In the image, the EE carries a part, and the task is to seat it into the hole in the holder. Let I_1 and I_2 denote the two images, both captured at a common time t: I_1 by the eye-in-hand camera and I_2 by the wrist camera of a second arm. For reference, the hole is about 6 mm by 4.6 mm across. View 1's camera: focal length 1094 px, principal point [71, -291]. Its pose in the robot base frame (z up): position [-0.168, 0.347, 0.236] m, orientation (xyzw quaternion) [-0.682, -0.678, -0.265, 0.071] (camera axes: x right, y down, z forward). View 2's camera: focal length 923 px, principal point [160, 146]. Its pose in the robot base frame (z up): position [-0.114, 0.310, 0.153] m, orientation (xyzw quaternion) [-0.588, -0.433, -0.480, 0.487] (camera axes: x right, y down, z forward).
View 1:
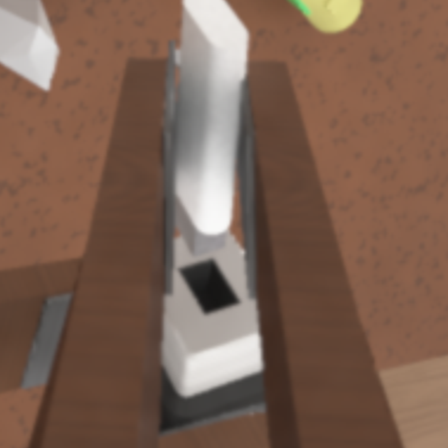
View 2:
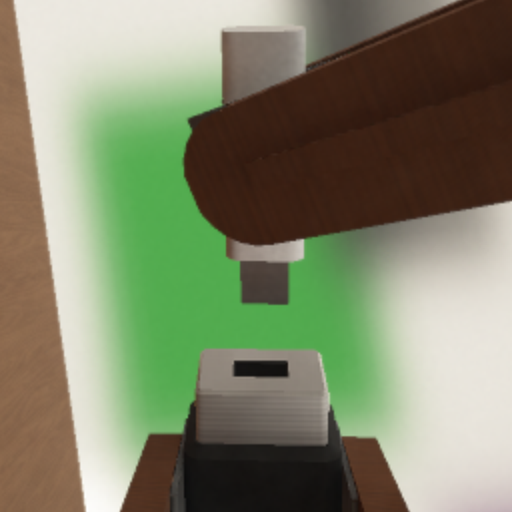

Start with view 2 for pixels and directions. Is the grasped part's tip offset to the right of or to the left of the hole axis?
right
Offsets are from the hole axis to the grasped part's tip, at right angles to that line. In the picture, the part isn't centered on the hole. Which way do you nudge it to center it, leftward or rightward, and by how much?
Leftward, 1 mm
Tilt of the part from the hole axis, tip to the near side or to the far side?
far side
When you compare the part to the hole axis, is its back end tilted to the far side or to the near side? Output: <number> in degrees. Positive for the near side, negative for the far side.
7
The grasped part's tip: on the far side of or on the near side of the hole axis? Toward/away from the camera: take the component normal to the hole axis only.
near side
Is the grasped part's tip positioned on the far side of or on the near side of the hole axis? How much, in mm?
near side, 4 mm
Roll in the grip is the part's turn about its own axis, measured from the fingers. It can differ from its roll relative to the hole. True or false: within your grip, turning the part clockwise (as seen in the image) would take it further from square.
False
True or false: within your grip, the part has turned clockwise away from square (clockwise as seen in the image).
False
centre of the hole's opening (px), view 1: [209, 285]
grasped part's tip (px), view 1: [197, 233]
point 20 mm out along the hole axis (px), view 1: [240, 154]
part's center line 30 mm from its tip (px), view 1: [214, 21]
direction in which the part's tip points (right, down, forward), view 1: [-0.01, 0.90, 0.43]
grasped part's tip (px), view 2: [265, 297]
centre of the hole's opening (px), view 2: [260, 368]
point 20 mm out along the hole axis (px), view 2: [258, 204]
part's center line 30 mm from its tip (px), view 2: [262, 33]
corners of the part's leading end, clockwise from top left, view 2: [242, 289], [289, 290], [289, 305], [240, 304]
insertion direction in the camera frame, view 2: [0.03, 0.99, 0.15]
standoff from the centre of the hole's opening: 10 mm
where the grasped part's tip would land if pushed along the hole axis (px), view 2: [266, 381]
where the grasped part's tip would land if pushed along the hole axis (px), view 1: [183, 298]
